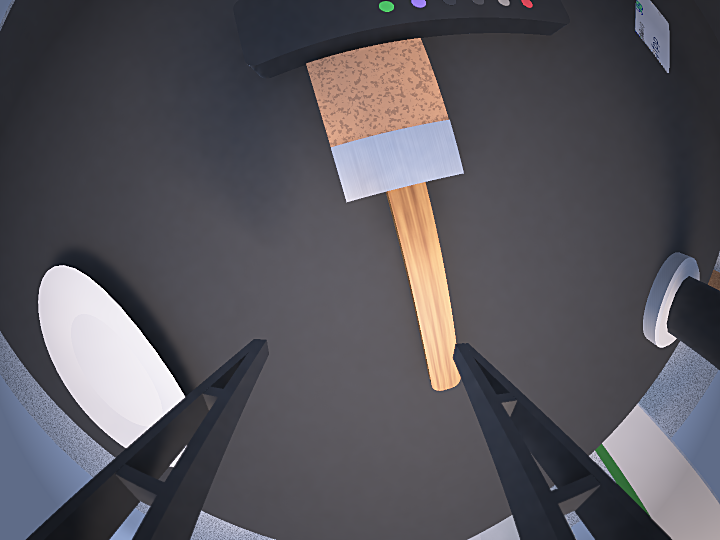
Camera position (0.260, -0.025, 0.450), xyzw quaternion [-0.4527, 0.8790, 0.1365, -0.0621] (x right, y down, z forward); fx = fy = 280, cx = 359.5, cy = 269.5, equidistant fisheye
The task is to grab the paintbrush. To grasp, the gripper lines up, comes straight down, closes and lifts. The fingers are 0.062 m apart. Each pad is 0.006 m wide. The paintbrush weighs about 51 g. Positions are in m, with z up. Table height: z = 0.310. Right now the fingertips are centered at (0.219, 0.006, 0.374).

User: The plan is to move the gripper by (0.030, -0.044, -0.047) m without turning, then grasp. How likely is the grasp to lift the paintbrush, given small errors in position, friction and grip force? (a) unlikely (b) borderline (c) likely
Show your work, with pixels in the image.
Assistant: Open fingertips: (332, 187) and (470, 193)
Their height above the table: 0.017 m
Way in: clear.
Between the pads: nothing. They close 0.004 m short of it.
Answer: a

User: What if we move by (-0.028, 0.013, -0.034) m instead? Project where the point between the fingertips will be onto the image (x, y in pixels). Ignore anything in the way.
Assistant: (373, 365)

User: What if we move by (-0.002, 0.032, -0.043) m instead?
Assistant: (310, 336)

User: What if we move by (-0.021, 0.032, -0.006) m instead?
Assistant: (326, 413)

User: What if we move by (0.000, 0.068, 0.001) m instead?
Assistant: (230, 420)
